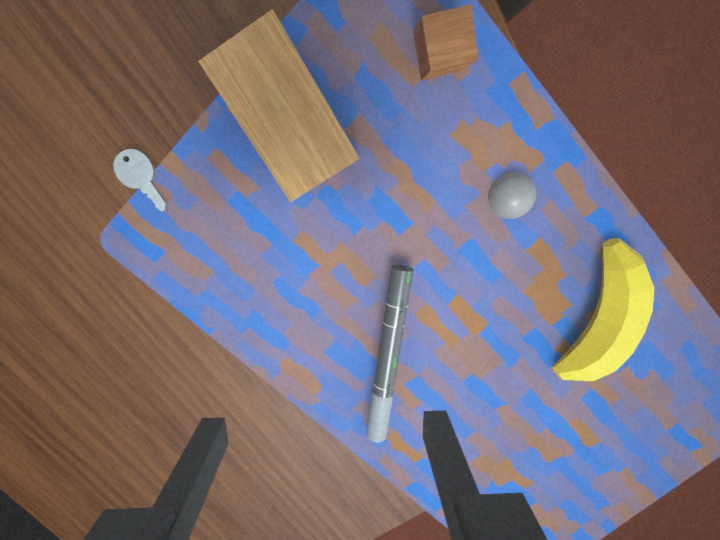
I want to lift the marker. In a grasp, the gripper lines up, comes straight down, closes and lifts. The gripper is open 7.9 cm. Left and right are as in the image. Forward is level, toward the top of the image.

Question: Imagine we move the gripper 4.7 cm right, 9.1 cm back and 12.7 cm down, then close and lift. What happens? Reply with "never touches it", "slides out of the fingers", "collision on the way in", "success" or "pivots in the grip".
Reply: success

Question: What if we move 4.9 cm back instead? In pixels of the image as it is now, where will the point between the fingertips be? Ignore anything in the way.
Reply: (328, 520)

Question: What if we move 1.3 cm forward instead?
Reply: (325, 398)
